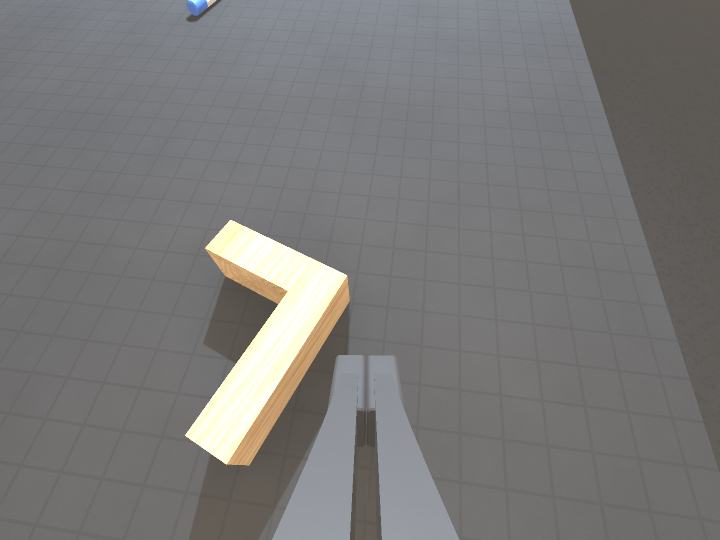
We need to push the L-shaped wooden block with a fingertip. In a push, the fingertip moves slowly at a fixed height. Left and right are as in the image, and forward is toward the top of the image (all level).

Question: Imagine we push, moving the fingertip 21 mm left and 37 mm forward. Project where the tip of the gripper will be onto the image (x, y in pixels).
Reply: (315, 282)

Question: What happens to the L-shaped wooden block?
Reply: It slides, and turns counterclockwise by about 25° (seen from above).
